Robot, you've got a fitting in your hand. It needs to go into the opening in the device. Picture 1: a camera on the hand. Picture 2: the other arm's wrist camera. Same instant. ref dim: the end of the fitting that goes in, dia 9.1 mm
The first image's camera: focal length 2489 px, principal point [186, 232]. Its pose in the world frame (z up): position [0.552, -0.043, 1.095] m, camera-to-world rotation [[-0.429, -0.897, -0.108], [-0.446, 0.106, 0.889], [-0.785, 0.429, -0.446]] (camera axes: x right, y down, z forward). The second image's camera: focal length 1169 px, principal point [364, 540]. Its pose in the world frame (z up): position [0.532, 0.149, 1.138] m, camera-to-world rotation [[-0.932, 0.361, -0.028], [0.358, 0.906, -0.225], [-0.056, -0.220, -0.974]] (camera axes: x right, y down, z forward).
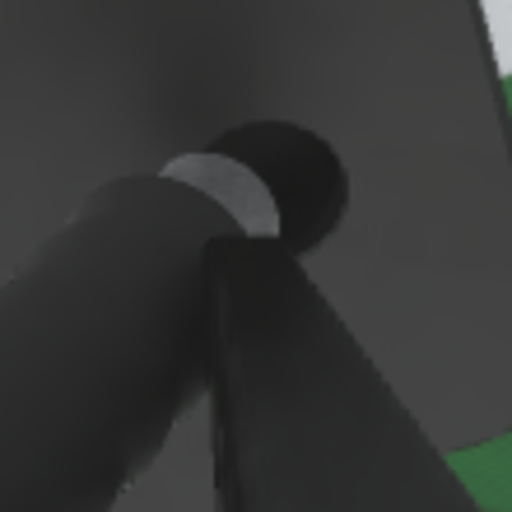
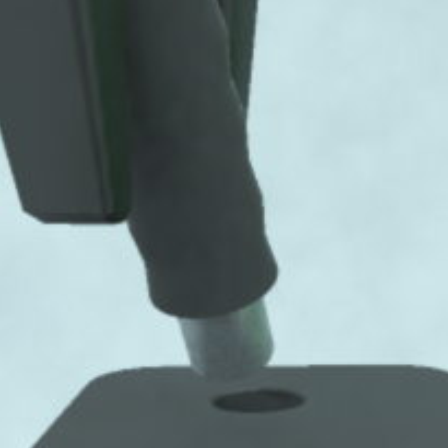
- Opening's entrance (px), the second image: [258, 399]
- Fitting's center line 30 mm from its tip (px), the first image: [18, 434]
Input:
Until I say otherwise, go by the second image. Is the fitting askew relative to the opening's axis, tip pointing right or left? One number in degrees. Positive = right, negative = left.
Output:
10
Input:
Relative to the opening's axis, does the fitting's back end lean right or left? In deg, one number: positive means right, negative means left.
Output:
-10
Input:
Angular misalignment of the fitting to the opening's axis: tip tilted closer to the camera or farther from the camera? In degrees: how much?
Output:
Farther, 21°
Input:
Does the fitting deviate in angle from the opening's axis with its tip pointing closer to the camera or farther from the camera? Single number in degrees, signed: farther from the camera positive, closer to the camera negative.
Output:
21
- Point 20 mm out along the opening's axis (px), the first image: [287, 341]
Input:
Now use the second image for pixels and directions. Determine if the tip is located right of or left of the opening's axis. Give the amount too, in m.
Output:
Left, 0.0026 m
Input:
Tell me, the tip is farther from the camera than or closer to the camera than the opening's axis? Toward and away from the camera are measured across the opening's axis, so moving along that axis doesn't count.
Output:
Closer
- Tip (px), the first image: [215, 215]
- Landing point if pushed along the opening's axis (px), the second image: [235, 407]
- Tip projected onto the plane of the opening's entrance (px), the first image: [211, 178]
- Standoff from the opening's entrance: 0.0056 m
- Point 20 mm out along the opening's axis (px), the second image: [250, 212]
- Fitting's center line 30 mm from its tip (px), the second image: [161, 79]
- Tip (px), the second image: [233, 356]
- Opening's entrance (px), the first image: [268, 194]
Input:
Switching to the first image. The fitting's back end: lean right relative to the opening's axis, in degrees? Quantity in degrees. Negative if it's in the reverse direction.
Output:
-23
